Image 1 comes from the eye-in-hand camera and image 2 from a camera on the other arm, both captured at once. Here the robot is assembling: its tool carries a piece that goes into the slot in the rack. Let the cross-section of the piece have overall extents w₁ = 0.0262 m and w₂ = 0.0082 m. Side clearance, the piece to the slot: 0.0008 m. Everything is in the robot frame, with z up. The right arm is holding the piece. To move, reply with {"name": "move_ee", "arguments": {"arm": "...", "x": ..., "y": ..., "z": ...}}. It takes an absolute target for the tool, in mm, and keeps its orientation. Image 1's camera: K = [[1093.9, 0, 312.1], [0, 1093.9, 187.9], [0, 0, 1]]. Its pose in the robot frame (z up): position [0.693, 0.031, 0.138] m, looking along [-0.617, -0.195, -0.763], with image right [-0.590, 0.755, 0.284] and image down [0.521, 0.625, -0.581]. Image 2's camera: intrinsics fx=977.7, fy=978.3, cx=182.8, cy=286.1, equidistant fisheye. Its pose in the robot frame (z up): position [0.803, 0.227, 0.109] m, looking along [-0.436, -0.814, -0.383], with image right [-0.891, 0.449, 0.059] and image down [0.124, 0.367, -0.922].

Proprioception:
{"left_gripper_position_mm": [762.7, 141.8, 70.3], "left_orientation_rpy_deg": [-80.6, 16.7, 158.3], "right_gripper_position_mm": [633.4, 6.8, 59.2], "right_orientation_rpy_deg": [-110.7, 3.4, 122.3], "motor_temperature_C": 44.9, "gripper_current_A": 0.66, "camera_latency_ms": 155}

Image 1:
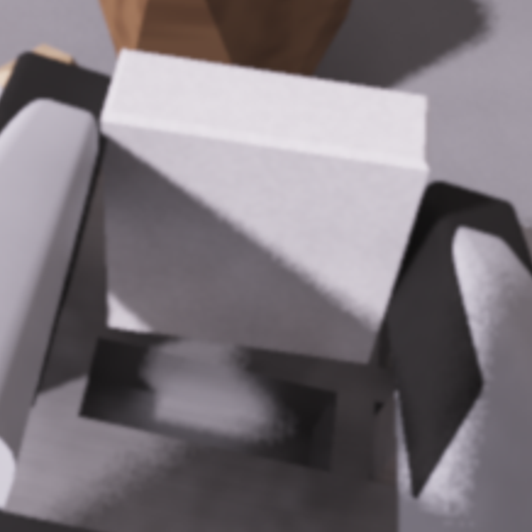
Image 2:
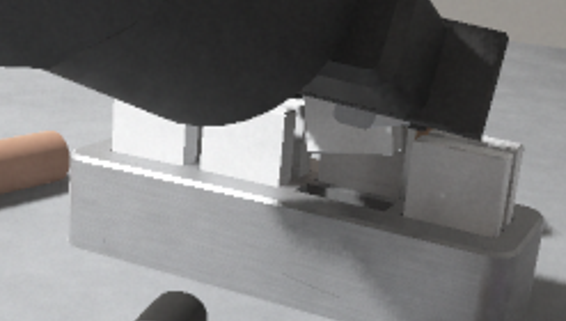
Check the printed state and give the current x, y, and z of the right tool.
[633.4, 6.8, 59.2]
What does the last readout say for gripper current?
0.66 A
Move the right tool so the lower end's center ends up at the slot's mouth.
{"name": "move_ee", "arguments": {"arm": "right", "x": 637.0, "y": 9.3, "z": 46.8}}
